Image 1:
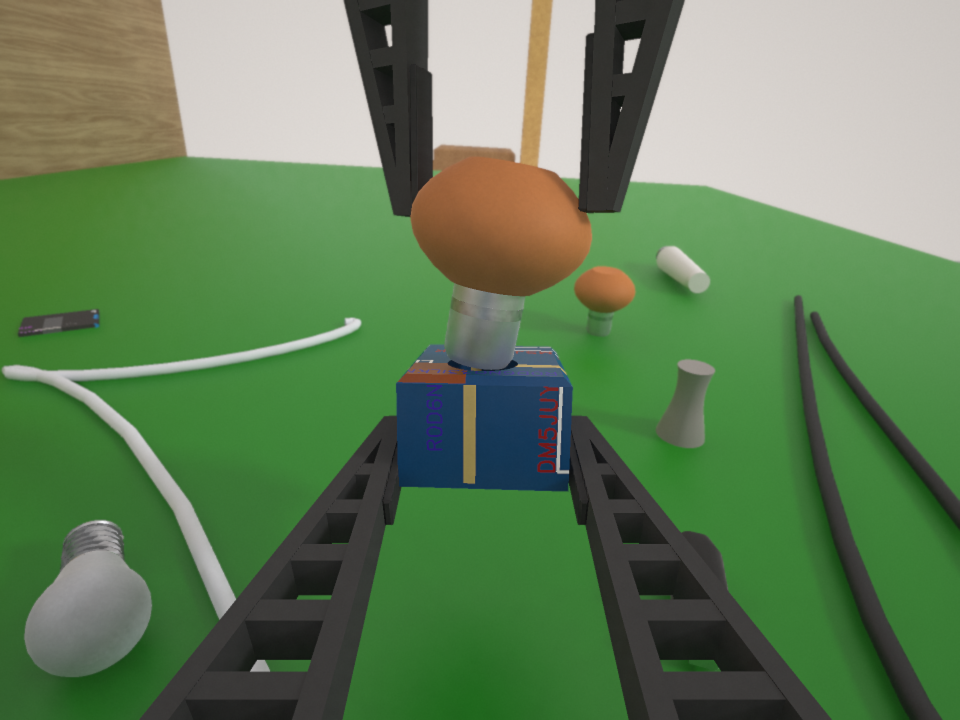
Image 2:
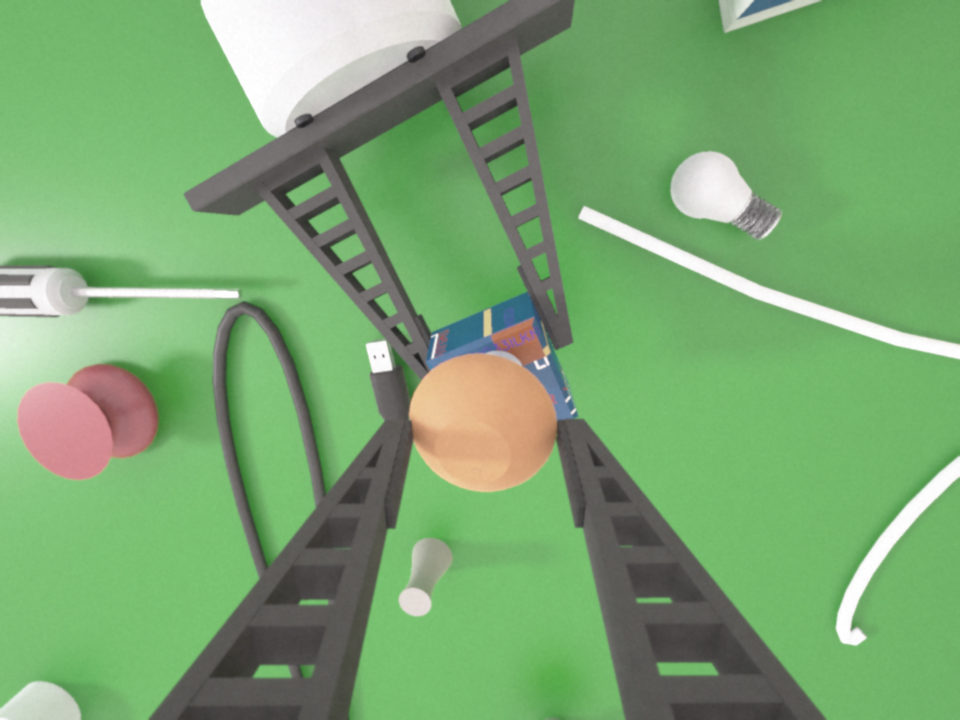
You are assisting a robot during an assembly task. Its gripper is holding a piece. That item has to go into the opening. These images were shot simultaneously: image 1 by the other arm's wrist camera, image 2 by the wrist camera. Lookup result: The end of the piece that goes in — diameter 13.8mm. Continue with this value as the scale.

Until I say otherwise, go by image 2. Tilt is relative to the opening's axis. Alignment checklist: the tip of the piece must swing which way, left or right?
left

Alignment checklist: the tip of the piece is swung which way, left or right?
right

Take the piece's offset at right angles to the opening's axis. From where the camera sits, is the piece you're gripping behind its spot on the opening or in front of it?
In front

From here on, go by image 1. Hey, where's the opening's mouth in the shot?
(482, 363)

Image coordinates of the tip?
(477, 359)

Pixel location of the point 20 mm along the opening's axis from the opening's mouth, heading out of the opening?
(483, 262)

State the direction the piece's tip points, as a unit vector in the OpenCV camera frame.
[-0.18, 0.95, 0.26]

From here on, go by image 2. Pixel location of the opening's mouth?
(500, 377)

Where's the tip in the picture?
(500, 371)

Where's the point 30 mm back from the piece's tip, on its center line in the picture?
(478, 434)

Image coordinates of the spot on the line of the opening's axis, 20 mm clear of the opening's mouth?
(502, 417)

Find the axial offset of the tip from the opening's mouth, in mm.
1 mm

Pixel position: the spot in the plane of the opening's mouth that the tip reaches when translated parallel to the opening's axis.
(500, 369)

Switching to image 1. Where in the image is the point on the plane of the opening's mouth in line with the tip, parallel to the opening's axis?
(477, 365)

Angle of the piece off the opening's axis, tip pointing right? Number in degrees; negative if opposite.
-10

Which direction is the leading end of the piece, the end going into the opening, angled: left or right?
left
